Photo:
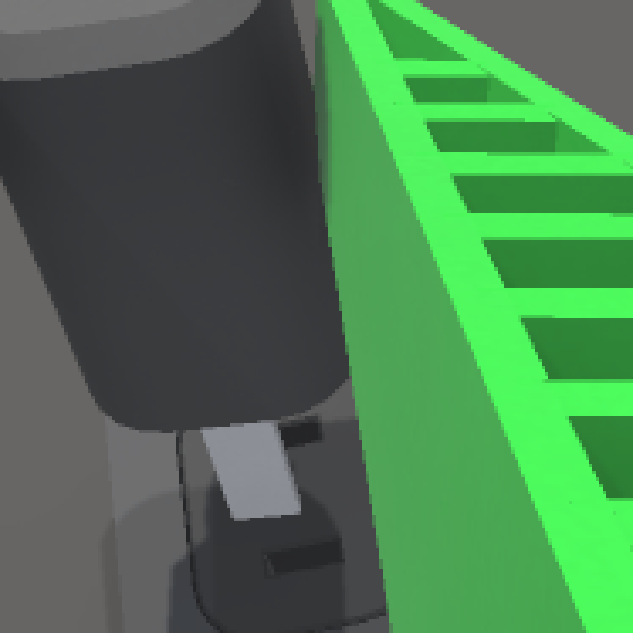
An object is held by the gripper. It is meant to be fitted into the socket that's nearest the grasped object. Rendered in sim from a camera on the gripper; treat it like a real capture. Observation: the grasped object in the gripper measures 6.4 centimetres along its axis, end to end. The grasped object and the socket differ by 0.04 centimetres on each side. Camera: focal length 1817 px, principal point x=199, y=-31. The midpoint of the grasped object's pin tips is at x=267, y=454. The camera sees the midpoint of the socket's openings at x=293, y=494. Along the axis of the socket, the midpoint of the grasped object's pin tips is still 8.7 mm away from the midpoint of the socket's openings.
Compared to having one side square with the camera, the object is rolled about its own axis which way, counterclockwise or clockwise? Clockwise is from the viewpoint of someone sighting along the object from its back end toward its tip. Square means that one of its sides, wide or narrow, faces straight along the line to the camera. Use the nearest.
clockwise
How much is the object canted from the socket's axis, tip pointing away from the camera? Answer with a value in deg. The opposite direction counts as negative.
-10
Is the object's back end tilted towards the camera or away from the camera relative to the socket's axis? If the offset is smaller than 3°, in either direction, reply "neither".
away
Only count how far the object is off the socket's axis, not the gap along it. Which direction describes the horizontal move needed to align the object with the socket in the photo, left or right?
Right
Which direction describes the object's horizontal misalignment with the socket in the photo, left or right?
Left
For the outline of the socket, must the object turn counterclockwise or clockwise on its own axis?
counterclockwise
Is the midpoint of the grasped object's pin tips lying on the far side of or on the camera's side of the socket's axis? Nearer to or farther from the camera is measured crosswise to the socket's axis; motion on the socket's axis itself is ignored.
far side
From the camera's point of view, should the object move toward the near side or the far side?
Toward the near side.
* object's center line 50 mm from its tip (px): x=144, y=78
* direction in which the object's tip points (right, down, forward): [0.22, 0.76, 0.62]
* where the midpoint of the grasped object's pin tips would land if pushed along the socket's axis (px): x=282, y=491
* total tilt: 11°
